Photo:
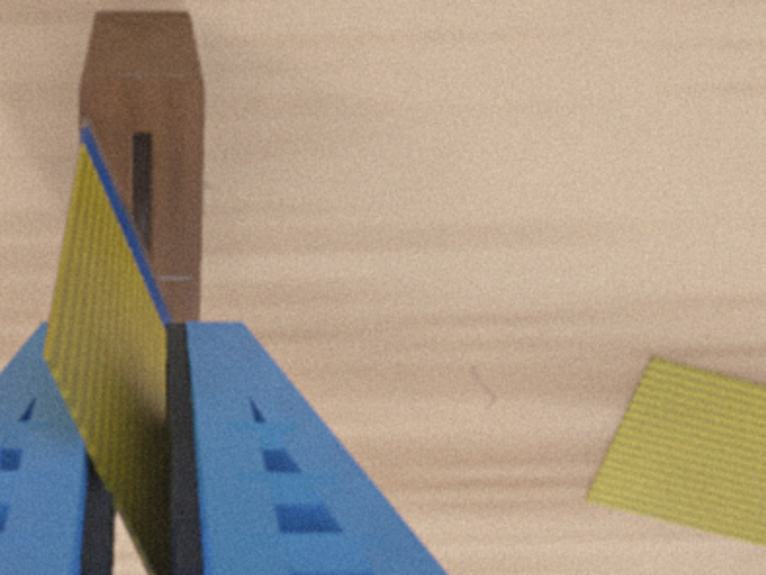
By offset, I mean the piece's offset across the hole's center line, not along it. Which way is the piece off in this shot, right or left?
It's off to the left.
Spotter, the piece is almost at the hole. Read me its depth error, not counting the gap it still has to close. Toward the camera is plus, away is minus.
+3.3 mm
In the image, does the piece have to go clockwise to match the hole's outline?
Yes.
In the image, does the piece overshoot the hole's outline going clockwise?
No.
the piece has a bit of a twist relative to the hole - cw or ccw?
ccw
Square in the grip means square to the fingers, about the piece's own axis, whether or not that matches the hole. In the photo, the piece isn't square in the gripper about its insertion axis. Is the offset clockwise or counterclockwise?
Counterclockwise
